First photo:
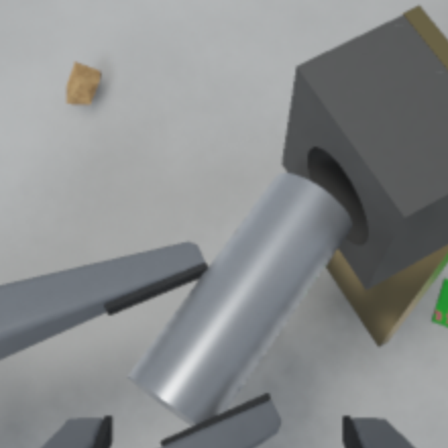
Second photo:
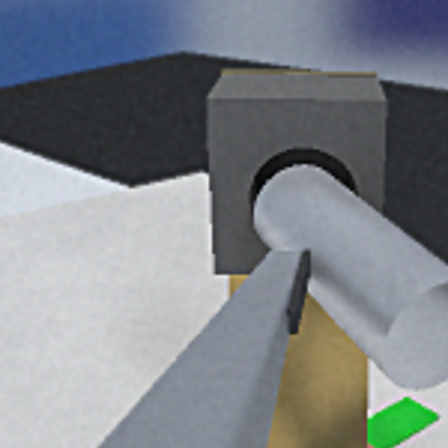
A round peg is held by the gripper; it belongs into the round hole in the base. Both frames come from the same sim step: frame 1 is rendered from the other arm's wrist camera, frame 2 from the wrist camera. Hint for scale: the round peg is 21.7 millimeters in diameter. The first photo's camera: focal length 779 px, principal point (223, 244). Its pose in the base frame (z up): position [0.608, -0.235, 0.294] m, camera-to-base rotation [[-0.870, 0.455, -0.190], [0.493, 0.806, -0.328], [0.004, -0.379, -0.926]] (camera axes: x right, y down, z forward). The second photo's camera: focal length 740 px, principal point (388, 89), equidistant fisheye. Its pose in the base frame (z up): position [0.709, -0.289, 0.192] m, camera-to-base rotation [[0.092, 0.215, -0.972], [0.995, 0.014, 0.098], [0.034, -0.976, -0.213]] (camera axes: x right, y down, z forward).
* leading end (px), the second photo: (297, 209)
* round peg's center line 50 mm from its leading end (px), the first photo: (187, 378)
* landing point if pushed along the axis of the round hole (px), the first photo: (333, 192)
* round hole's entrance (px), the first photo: (336, 196)
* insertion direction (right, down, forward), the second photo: [-0.09, -0.22, 0.97]
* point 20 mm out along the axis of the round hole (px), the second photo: (302, 233)

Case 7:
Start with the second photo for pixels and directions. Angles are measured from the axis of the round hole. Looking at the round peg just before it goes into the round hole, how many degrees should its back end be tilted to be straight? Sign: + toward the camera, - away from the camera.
+2°
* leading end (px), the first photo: (312, 203)
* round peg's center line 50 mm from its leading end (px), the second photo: (414, 316)
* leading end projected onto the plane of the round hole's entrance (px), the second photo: (298, 199)
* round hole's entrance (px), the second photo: (303, 199)
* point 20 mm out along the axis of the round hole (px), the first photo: (263, 235)
